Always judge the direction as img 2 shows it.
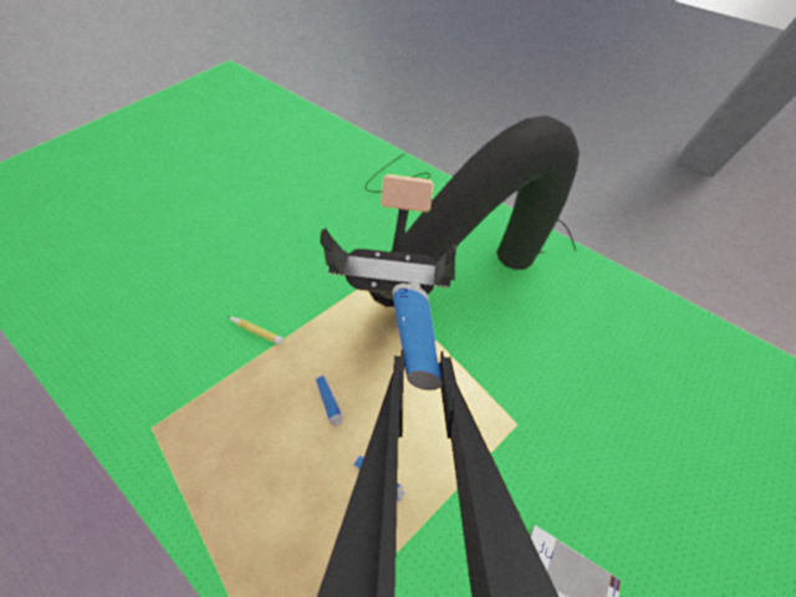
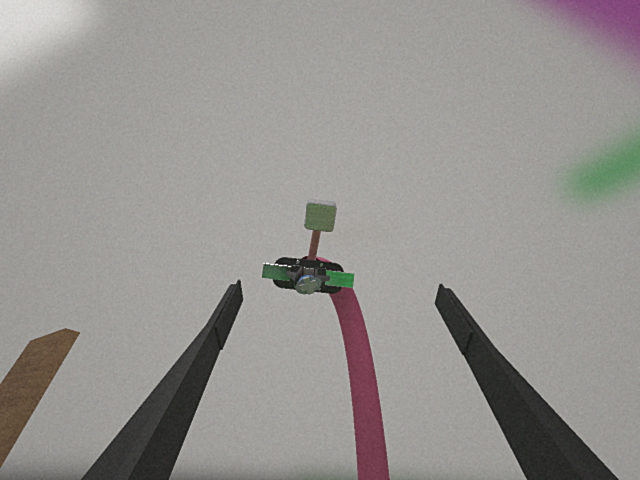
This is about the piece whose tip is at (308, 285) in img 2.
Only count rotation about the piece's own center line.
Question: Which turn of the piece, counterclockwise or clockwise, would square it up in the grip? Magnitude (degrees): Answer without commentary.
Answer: 25° clockwise
